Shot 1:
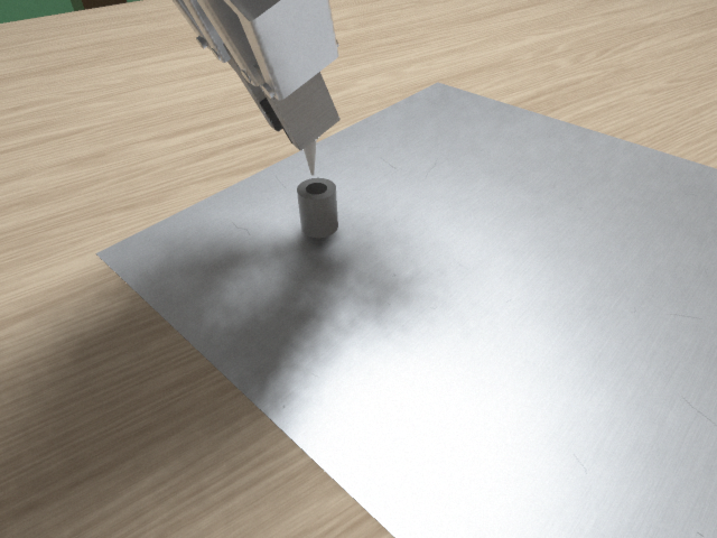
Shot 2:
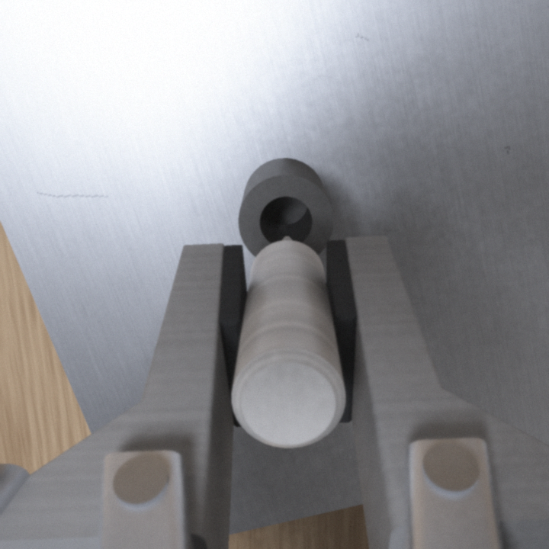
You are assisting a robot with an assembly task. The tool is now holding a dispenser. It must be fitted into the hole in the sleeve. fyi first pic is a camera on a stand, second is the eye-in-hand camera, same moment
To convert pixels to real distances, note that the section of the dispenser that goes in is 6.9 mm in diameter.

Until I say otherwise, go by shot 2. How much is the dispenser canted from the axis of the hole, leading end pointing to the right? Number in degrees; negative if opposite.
1
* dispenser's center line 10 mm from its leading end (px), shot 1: (310, 153)
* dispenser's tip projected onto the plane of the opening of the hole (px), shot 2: (286, 229)

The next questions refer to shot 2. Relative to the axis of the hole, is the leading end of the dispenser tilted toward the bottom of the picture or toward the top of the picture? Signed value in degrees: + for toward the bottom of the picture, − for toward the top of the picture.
-1
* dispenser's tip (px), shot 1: (312, 174)
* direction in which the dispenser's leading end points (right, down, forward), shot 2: [0.02, -0.33, 0.94]
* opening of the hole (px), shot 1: (316, 188)
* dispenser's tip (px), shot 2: (287, 240)

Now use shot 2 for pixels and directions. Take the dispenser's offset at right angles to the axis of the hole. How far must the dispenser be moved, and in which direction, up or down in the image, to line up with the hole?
1.3 mm up

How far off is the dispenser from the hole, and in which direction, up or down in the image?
1.3 mm down
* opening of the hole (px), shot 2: (285, 222)
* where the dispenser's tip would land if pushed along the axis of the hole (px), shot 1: (313, 189)
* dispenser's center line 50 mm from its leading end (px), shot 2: (288, 382)
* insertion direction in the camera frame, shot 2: [0.00, -0.32, 0.95]
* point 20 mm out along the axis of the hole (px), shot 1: (312, 147)
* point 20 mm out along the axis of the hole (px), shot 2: (287, 253)

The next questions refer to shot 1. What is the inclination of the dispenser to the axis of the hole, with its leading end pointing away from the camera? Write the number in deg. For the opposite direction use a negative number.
0
